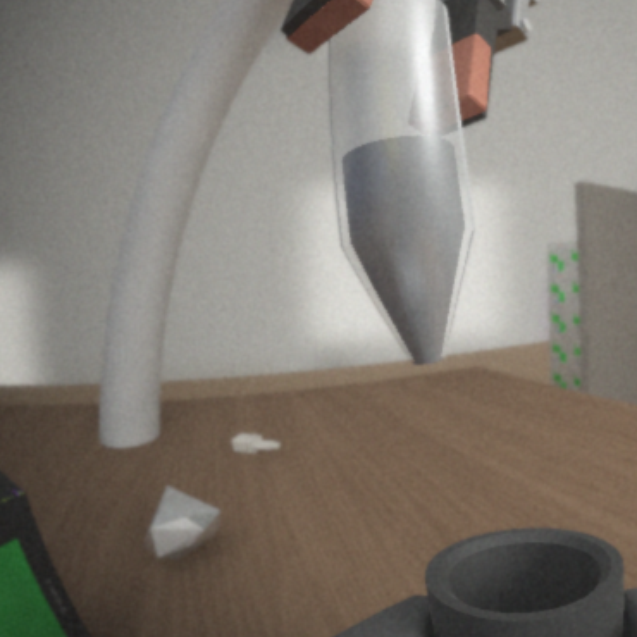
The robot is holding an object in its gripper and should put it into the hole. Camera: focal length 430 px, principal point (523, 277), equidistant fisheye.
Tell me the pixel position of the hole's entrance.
(523, 565)

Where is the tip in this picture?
(428, 360)

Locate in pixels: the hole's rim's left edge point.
(447, 571)

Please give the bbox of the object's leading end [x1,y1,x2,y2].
[411, 356, 444, 364]

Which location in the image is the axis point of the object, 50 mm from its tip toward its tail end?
(394, 117)

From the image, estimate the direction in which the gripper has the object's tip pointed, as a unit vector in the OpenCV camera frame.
[0.15, 0.99, 0.02]

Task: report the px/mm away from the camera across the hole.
2.5

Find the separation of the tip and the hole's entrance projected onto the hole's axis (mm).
40 mm

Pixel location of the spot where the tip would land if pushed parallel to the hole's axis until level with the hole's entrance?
(445, 547)

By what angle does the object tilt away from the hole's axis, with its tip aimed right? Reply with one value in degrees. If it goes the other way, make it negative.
6.6

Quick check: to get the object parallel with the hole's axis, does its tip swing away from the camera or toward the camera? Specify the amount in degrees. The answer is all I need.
toward, 9.6°

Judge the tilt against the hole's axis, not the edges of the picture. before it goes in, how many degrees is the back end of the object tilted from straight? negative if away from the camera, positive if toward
+9.6°

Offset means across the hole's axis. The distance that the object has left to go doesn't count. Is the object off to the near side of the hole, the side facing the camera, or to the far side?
far

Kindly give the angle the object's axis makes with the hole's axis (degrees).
11.6°
